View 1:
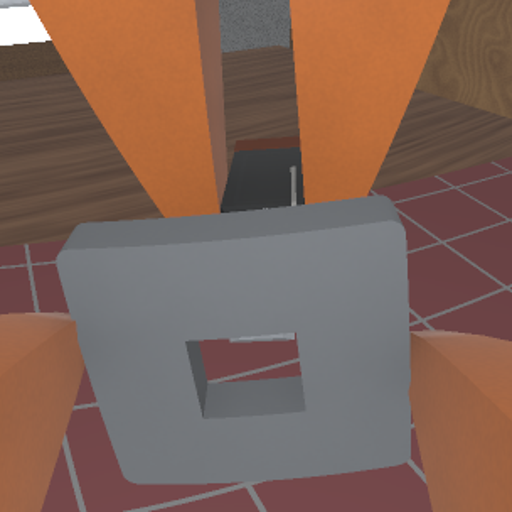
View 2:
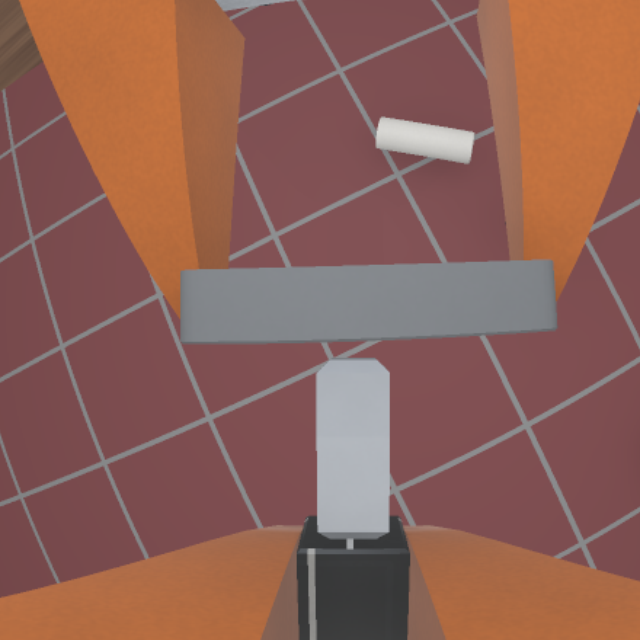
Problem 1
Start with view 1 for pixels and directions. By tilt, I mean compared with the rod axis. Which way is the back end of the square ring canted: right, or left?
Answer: It's canted right.
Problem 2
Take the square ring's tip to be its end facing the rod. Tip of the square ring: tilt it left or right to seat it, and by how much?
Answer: Right by 2°
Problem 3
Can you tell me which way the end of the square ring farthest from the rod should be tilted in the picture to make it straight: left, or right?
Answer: Left
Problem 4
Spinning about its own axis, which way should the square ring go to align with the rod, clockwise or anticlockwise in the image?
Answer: It should go clockwise.
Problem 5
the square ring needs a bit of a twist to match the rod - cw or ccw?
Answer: cw
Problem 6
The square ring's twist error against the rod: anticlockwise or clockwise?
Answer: The twist error is anticlockwise.
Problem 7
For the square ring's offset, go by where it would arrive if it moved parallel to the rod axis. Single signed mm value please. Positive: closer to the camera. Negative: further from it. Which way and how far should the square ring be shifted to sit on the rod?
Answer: 2.4
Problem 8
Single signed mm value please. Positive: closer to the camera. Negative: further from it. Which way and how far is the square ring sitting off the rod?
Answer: -2.4
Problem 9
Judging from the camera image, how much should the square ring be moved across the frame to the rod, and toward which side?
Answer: 1.2 mm toward the right
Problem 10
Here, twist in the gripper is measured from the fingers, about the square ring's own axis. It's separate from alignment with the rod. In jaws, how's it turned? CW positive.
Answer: -10°
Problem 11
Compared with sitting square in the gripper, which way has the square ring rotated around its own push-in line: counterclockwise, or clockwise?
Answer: It has rotated counterclockwise, by 10 degrees.
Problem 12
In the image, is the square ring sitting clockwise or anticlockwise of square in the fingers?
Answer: anticlockwise
